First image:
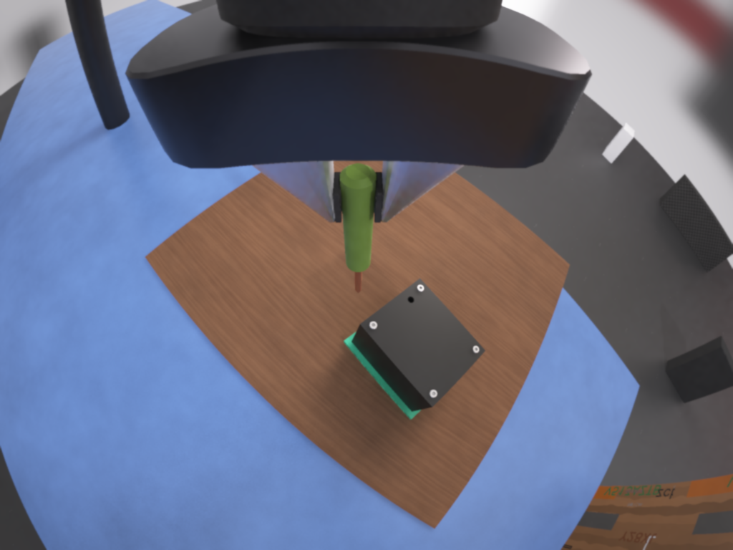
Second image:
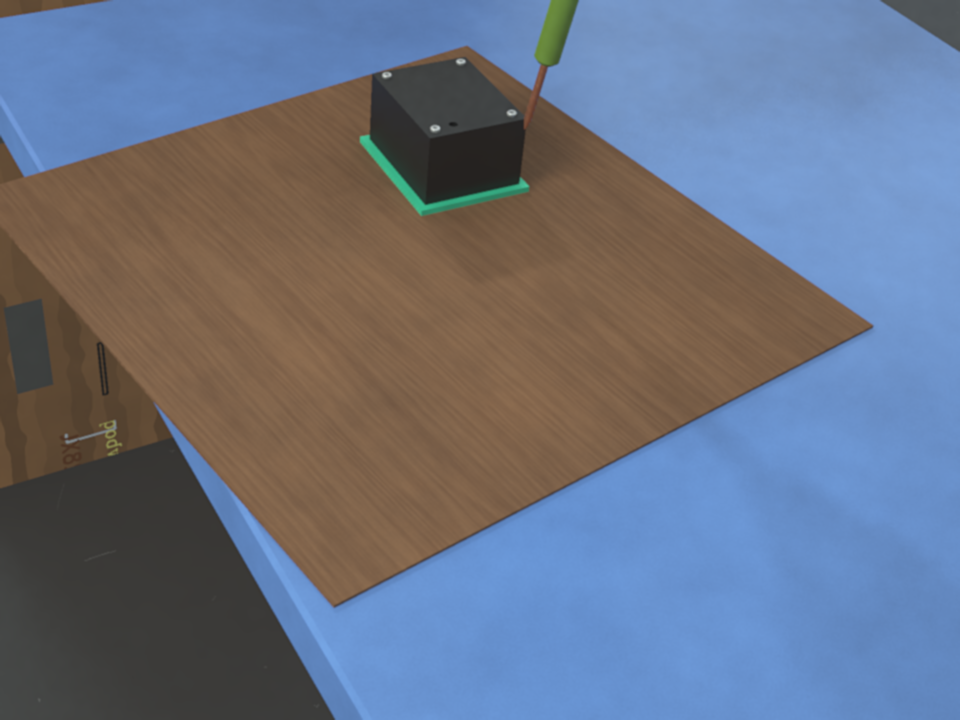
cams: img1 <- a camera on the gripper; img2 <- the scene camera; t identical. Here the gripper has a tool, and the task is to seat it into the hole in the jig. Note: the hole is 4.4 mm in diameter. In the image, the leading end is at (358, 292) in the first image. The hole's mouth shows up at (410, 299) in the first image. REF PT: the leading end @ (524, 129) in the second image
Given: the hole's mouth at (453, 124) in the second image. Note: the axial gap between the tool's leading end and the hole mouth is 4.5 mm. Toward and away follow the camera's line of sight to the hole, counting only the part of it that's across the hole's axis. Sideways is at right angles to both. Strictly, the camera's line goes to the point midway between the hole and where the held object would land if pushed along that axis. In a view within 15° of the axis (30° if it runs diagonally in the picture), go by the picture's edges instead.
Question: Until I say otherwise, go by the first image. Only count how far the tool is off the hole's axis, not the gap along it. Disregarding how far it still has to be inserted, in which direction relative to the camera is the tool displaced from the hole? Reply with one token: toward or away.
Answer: toward

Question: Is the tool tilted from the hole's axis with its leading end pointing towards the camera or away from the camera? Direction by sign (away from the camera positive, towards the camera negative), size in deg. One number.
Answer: 6

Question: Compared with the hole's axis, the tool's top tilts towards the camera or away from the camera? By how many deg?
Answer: 6° towards

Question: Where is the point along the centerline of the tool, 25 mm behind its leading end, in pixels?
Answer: (358, 273)

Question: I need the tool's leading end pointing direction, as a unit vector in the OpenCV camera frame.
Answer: [-0.02, 0.45, 0.89]

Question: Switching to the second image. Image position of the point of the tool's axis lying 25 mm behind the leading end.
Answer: (539, 83)

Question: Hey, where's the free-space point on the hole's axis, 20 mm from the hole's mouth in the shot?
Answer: (456, 86)

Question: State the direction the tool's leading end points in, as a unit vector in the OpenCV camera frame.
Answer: [-0.24, 0.74, 0.62]

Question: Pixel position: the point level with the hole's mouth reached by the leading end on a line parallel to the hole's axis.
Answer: (523, 137)

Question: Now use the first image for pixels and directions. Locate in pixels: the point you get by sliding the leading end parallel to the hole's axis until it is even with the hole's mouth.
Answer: (357, 296)

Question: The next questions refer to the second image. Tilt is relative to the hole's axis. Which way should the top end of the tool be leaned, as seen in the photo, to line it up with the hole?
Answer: Left

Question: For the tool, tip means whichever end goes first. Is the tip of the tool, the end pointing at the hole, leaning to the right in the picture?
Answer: No
